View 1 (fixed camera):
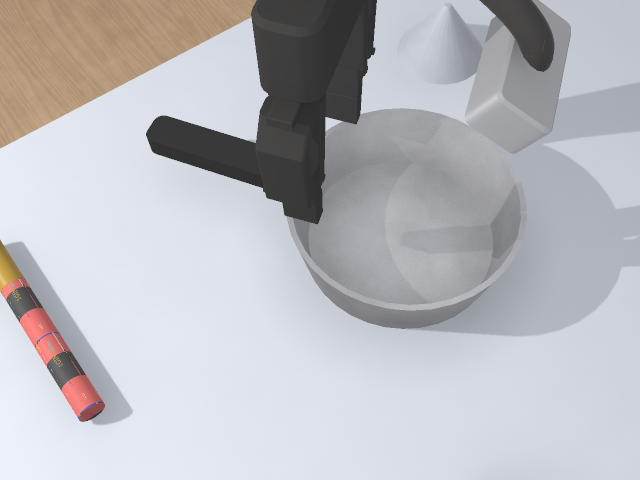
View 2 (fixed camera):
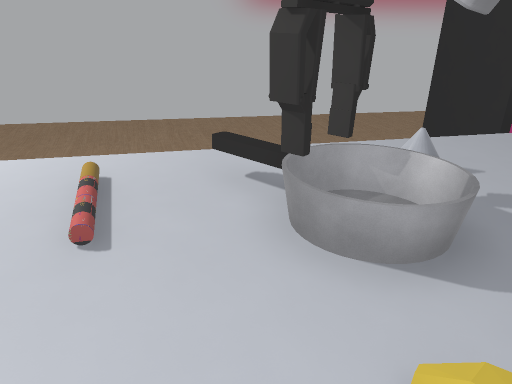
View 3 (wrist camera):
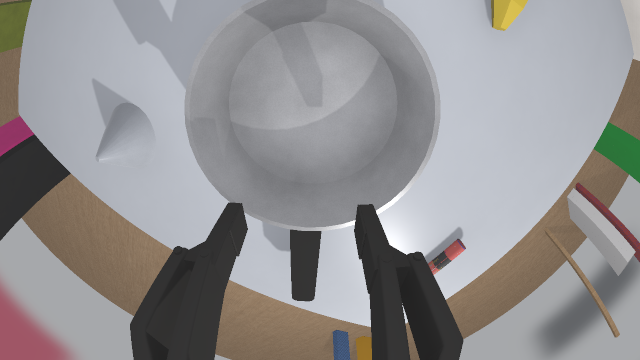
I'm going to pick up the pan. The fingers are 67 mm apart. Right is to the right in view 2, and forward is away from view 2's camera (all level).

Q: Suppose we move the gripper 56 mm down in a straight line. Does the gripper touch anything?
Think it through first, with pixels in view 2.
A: Path of the gripper's tip: (319, 143) to (313, 203)
Height above the table: 54 mm to -2 mm
After 9 mm, a finger hits the pan at (333, 144).
Answer: Yes.
